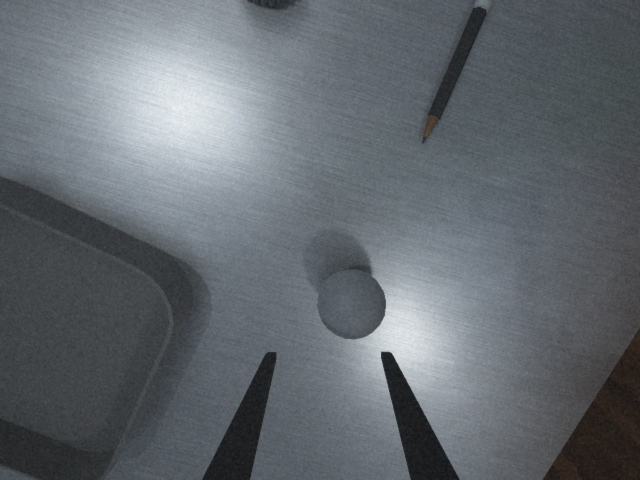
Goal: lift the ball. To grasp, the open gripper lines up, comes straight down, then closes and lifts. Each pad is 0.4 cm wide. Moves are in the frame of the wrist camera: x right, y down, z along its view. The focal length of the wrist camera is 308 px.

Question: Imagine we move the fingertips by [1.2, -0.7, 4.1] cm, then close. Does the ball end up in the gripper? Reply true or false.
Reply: false
